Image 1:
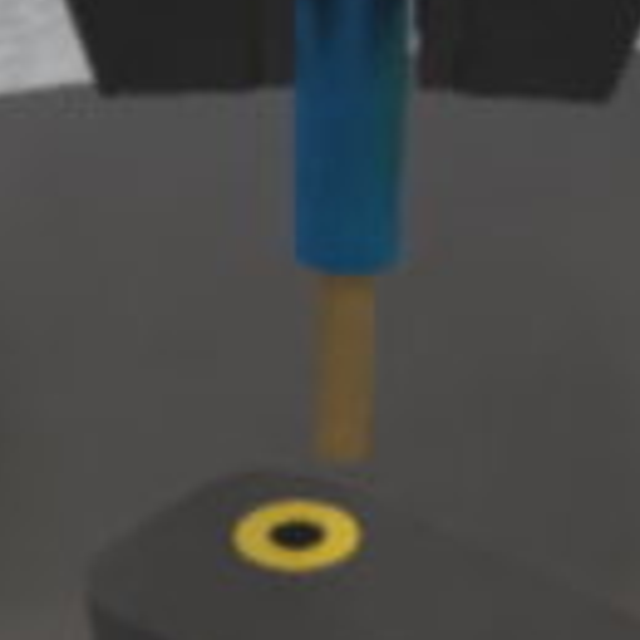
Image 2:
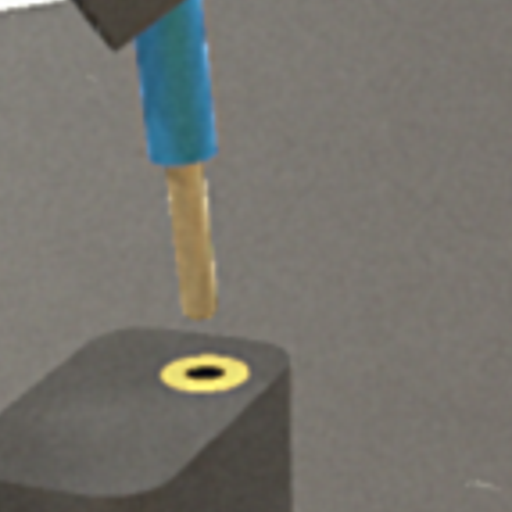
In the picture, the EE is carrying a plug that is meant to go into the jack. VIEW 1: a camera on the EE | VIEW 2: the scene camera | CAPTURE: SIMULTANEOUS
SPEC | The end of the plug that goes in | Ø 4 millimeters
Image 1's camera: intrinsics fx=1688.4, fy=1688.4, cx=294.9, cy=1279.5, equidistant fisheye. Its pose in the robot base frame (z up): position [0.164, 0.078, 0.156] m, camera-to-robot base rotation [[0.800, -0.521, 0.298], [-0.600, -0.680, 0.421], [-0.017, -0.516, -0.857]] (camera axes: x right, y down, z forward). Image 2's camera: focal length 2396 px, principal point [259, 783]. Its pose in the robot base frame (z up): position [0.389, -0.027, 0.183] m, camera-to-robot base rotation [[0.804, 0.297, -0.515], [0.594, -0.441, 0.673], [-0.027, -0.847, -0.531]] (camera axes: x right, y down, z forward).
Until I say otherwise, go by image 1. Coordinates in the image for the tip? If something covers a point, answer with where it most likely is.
[342, 453]

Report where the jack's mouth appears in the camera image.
[297, 535]

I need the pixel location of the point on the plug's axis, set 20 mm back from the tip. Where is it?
[347, 227]

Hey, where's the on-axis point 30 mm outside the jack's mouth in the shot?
[290, 193]

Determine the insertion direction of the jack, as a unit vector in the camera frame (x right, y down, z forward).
[0.02, 0.52, 0.86]

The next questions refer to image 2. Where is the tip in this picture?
[201, 314]

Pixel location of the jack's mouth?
[204, 373]

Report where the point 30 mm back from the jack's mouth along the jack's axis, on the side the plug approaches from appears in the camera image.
[193, 106]

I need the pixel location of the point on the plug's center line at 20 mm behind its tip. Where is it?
[180, 135]

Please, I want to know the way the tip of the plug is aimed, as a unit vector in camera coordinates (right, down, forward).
[0.09, 0.82, 0.56]

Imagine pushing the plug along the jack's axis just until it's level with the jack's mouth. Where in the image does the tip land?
[204, 386]

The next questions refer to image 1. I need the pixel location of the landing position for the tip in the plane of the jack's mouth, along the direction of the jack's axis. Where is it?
[342, 542]

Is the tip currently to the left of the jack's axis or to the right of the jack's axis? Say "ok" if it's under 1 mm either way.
right

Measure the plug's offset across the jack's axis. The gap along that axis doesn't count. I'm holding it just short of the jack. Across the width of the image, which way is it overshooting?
To the right.

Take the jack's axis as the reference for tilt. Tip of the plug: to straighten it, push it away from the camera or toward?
Toward

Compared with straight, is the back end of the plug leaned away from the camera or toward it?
Toward the camera

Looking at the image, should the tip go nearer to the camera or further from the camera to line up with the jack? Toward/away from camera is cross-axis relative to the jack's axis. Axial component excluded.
further
